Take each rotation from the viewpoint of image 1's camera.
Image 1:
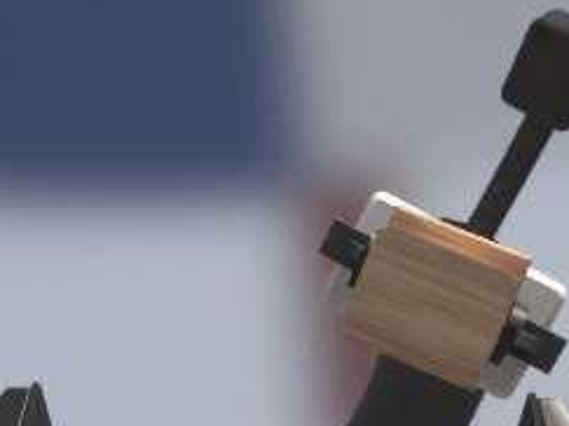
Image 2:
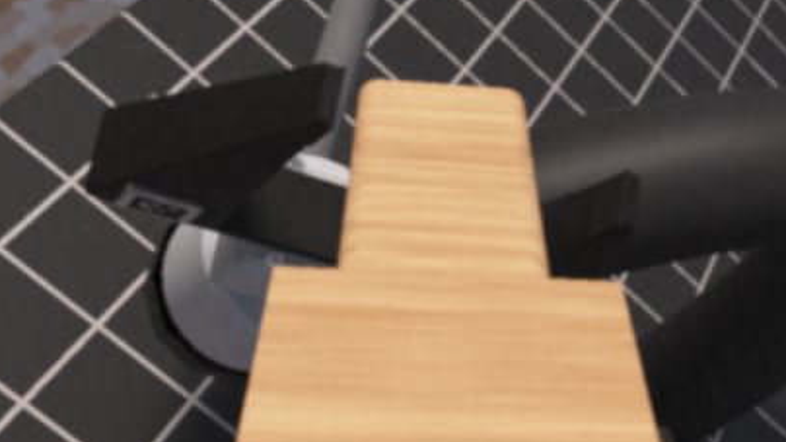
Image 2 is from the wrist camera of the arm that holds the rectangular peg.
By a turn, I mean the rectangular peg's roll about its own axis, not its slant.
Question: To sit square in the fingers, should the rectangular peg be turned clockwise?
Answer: Yes
